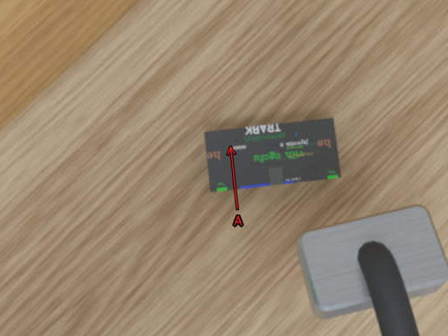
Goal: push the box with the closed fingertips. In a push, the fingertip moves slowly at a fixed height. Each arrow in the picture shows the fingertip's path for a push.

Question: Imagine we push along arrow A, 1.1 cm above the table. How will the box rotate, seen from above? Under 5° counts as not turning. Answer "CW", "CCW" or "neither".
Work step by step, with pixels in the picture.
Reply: The push goes from (237, 208) to (230, 147).
In the picture, it goes mostly up.
The center of mass is at (271, 155).
The push's line passes left of the center of mass.
Pushing up, left of the center of mass, turns it clockwise.
Answer: CW
